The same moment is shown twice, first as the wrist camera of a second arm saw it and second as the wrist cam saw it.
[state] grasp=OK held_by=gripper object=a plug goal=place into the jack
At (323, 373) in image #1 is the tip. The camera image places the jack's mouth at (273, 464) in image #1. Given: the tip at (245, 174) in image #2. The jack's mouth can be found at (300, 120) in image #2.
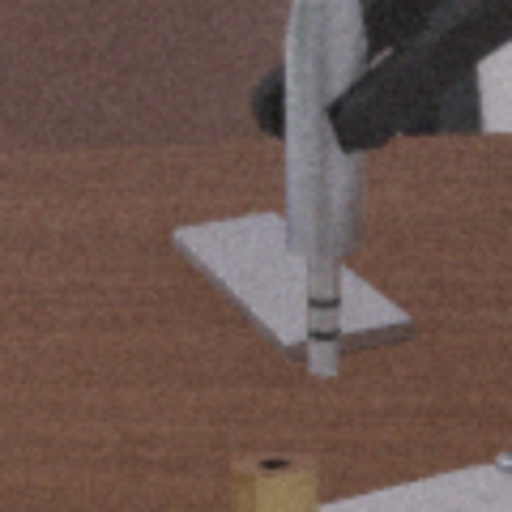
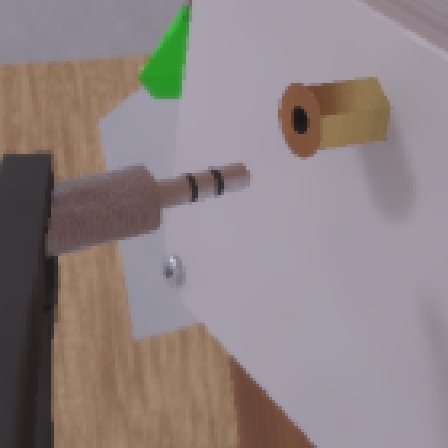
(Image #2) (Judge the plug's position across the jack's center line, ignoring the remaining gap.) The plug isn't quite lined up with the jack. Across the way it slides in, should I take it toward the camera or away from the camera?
away
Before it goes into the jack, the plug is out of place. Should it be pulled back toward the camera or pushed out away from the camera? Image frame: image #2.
Pushed out
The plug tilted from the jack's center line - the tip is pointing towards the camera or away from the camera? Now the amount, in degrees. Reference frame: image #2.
towards, 1 degree
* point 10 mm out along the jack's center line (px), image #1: (270, 376)
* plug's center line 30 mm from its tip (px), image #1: (325, 98)
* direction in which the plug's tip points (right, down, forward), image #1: [-0.01, 0.95, 0.30]
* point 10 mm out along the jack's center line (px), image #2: (233, 130)
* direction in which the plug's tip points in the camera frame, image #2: [0.89, -0.20, 0.41]
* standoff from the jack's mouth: 10.3 mm
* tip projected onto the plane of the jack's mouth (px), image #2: (314, 163)
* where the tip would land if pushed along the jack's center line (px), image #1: (326, 464)
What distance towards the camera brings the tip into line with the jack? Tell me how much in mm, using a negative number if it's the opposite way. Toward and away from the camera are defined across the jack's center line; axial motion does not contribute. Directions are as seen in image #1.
-0.8
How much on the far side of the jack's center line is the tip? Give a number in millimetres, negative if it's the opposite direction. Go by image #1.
-0.8
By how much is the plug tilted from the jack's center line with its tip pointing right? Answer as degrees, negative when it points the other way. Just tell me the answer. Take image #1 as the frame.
-2
